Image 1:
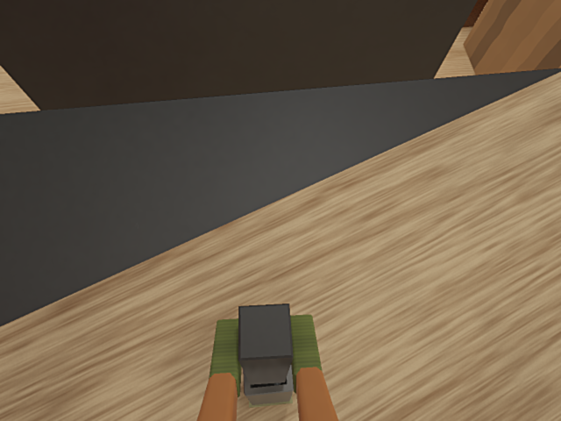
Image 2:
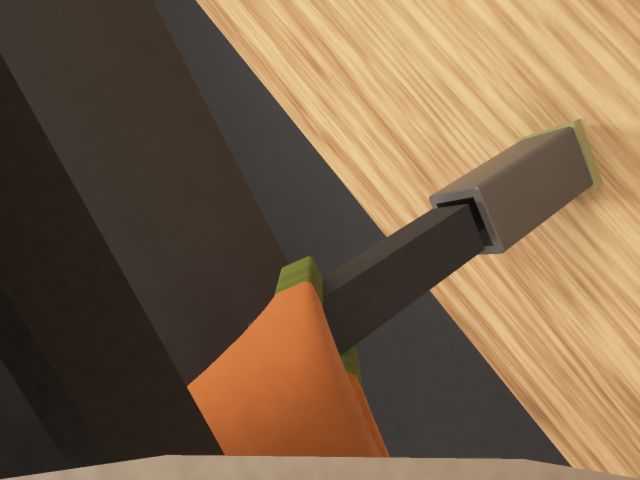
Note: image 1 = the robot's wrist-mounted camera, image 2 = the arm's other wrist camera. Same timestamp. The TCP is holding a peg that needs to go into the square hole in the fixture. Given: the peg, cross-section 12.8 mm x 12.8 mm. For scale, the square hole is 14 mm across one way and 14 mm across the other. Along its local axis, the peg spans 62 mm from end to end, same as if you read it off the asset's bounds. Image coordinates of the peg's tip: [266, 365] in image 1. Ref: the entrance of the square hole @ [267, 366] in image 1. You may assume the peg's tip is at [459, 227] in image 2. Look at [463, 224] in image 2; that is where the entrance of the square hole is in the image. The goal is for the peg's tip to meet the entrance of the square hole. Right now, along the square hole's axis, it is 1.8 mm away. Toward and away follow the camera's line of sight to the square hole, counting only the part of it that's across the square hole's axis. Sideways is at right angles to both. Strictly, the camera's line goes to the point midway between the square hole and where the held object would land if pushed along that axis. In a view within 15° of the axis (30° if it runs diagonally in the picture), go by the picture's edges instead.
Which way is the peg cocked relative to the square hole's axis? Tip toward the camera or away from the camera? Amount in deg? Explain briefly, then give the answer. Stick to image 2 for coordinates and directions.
Tip at [459, 227]
30 mm back along its center line: [379, 281]
If it were straight, that would be at [378, 282]
The difference has a component of 2.1 px toward the camera
At about 2.06 px/mm, that's 2.1 / 2.06 = 1.0 mm
Its back end leans asin(1.0 / 30) = 2° that way, so its tip points away from the camera
Answer: away, 2°
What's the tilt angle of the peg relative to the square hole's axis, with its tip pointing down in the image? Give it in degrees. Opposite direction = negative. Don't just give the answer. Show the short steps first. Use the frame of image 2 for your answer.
Tip at [459, 227]
30 mm back along its center line: [379, 281]
If it were straight, that would be at [378, 282]
The difference has a component of 0.2 px up in the image
At about 4.21 px/mm, that's 0.2 / 4.21 = 0.0 mm
Its back end leans asin(0.0 / 30) = 0° that way
Answer: 0
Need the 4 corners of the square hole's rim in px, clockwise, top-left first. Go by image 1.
[248, 349], [283, 345], [287, 384], [250, 388]
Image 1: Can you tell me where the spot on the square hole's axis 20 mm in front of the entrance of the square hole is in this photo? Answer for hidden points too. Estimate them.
[266, 356]
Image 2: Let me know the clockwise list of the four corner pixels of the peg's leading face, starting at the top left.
[435, 209], [468, 205], [483, 246], [450, 247]
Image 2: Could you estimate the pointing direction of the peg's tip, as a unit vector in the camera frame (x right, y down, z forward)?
[0.76, -0.44, 0.48]
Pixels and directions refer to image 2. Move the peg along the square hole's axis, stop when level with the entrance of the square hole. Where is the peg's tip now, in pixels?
[463, 224]
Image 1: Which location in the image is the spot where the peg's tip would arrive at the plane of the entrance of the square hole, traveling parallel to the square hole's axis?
[267, 365]
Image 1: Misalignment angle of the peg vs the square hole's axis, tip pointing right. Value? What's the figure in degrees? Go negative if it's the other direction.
-1
